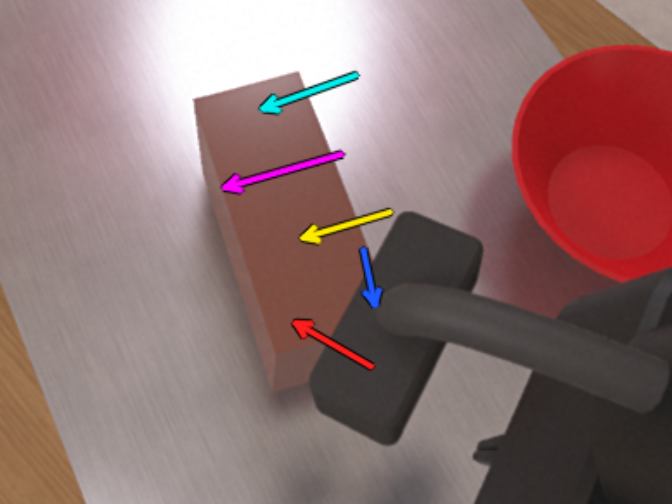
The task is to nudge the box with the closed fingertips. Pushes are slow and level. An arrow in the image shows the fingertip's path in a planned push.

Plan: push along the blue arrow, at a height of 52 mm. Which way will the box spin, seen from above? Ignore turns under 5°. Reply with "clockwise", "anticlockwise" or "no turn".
no turn
